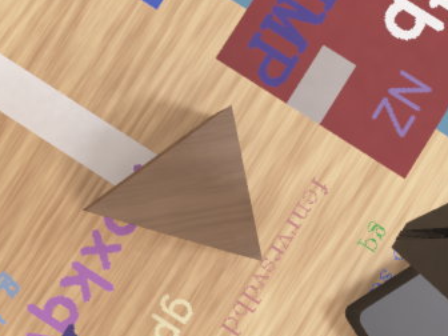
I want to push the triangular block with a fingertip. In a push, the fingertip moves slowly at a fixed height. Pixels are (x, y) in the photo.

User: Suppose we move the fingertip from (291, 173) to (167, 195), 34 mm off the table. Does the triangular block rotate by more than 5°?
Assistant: No
